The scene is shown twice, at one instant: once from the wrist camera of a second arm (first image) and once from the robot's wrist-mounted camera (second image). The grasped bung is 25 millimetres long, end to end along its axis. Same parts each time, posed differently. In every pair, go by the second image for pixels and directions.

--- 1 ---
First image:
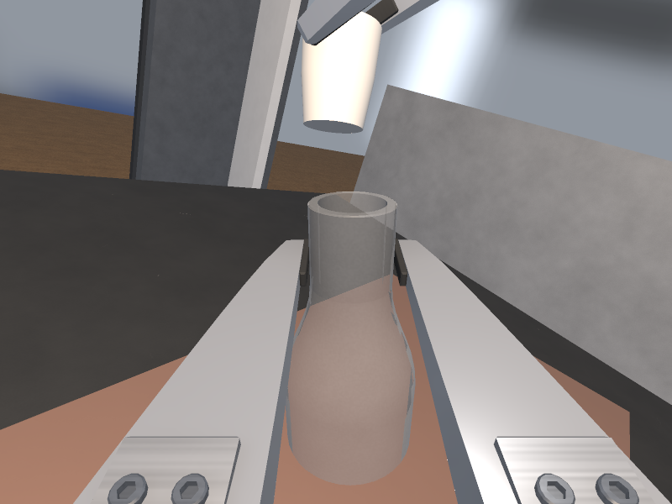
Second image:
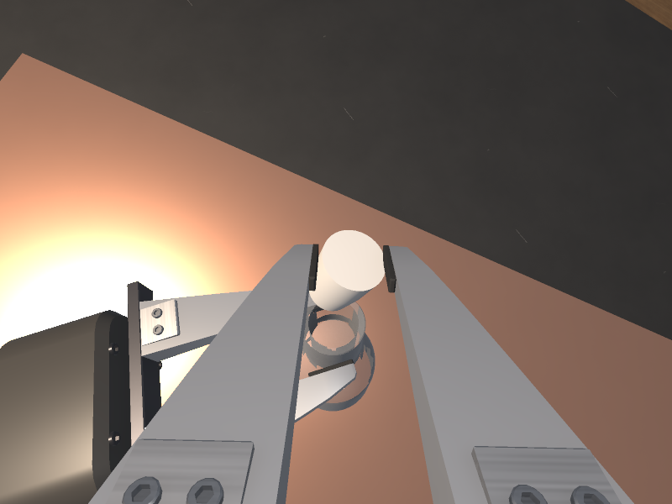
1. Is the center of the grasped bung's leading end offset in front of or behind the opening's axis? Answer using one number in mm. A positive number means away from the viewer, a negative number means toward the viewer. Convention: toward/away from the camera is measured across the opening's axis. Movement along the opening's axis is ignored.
5.3
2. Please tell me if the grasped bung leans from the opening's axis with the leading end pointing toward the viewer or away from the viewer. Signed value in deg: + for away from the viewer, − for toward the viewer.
1
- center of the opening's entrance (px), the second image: x=333, y=322

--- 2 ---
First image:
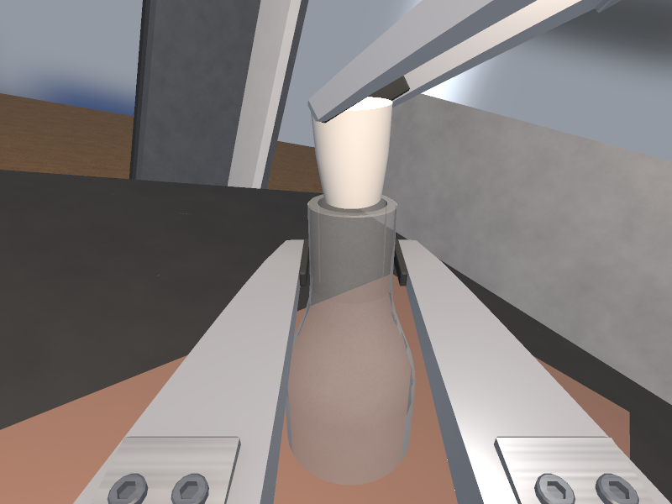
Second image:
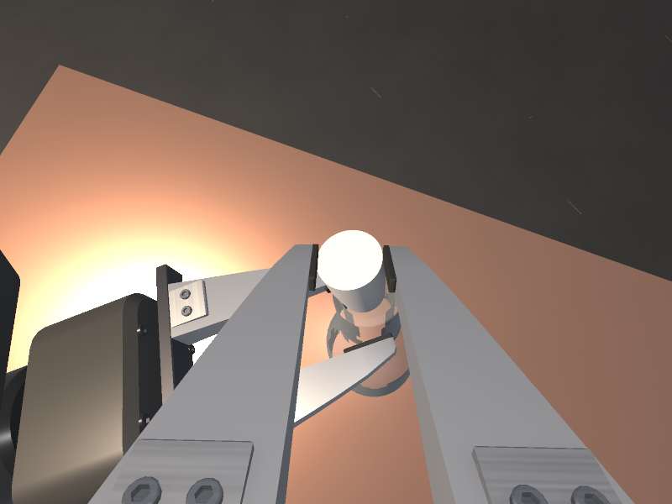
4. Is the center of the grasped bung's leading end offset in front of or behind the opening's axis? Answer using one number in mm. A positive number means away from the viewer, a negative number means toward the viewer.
-0.4
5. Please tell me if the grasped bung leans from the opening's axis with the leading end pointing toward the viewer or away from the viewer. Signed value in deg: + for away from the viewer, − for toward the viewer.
-1
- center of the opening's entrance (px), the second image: x=367, y=292

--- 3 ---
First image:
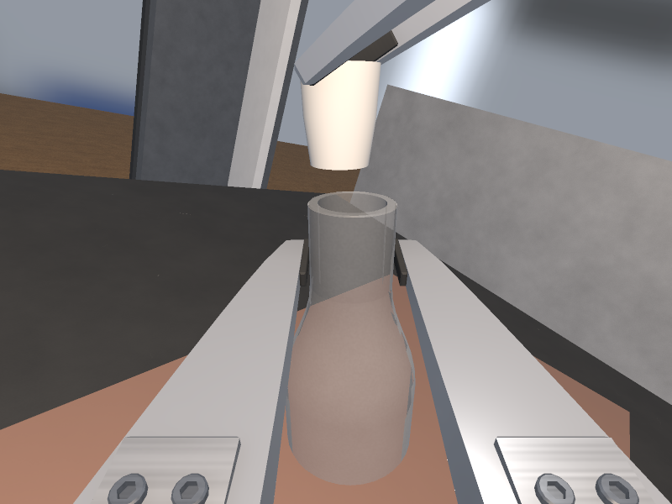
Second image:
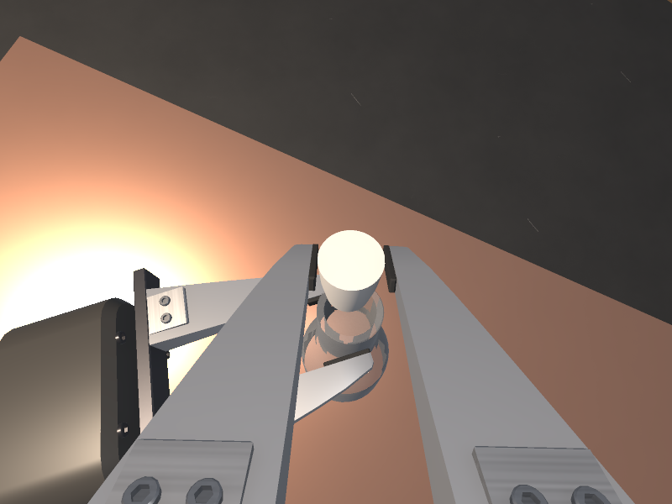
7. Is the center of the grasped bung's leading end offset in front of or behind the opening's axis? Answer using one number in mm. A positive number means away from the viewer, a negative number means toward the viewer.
3.3
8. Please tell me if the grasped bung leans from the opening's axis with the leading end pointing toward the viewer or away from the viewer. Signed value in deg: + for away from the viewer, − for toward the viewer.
0
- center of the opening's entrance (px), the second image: x=350, y=310

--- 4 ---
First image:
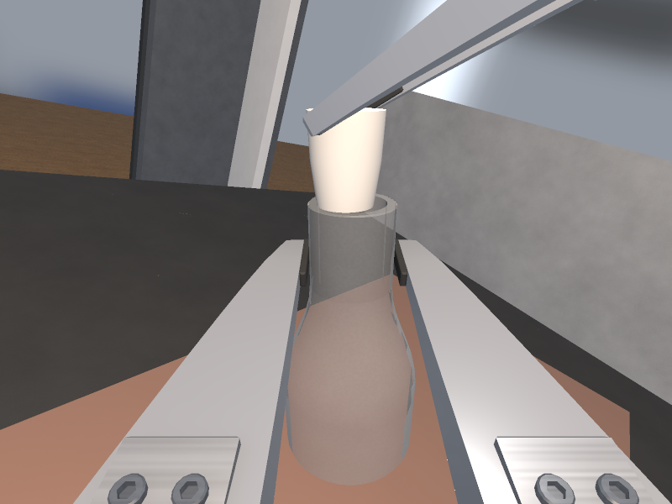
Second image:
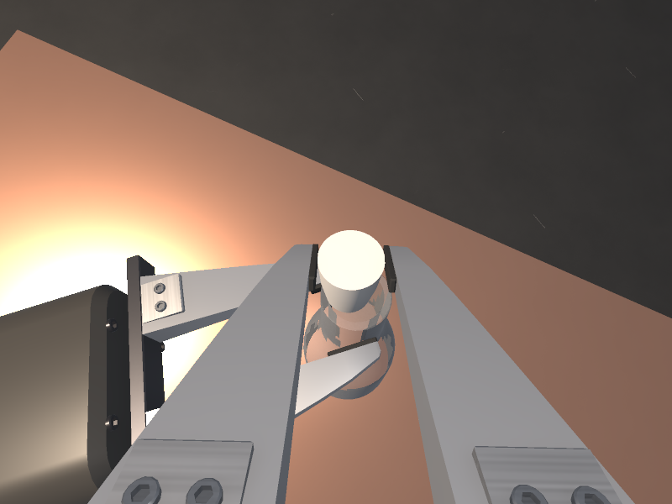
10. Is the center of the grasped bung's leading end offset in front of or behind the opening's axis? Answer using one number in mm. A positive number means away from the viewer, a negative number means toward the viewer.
0.9
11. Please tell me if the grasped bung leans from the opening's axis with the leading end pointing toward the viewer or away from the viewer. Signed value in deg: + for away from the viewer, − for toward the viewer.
0
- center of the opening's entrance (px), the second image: x=356, y=295
